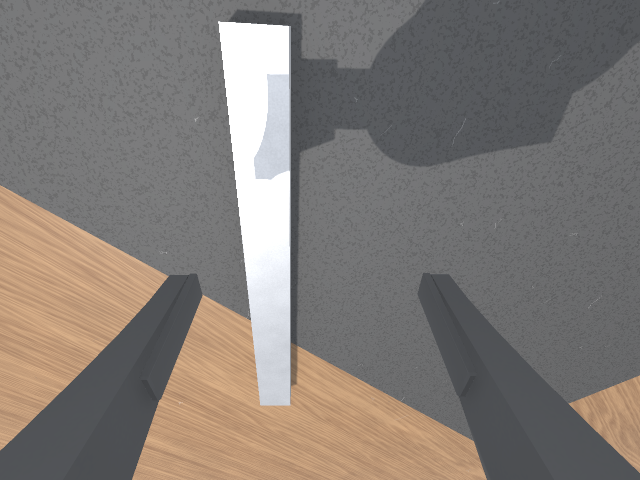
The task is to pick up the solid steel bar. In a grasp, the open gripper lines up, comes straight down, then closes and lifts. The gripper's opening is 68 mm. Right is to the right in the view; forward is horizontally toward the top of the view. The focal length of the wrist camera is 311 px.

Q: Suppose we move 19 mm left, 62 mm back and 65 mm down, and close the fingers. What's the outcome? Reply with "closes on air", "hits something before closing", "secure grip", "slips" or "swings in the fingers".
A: secure grip

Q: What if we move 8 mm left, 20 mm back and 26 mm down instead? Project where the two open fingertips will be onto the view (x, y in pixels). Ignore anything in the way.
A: (210, 277) and (374, 276)

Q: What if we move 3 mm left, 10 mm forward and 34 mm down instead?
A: (213, 203) and (391, 203)
